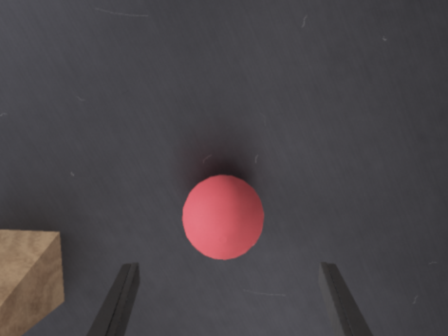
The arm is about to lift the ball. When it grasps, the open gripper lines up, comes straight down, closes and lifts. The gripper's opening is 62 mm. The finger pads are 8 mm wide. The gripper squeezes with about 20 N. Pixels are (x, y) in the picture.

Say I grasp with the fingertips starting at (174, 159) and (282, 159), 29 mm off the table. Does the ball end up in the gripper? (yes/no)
no
